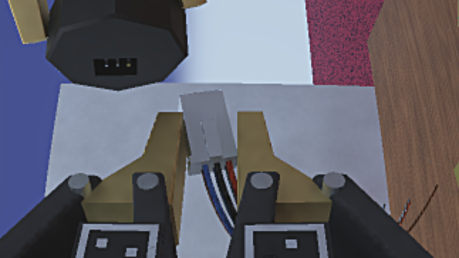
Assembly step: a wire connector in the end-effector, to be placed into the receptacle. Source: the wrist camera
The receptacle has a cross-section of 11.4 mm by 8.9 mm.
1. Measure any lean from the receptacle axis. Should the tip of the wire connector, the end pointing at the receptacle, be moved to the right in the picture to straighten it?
Yes
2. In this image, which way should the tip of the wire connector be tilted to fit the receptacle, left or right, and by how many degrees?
Right, 7 degrees
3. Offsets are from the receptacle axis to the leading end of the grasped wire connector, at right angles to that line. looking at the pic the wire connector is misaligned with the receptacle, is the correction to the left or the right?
to the left
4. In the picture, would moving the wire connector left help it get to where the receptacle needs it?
Yes
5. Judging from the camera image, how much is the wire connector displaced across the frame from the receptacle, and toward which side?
21.7 mm toward the right
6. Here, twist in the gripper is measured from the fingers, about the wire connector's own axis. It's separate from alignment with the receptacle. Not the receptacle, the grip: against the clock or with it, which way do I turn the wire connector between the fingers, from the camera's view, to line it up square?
against
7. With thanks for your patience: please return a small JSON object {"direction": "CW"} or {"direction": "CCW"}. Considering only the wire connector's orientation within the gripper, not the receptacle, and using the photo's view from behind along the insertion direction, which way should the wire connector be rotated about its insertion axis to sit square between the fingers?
{"direction": "CCW"}
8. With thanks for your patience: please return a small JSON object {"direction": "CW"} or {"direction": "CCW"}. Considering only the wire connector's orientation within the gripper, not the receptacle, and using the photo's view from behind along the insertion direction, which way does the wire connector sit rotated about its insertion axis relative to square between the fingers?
{"direction": "CW"}
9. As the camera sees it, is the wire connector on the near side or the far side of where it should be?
the far side
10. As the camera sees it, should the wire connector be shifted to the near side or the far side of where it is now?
the near side
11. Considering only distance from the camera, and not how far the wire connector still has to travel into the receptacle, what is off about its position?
It is too far from the camera
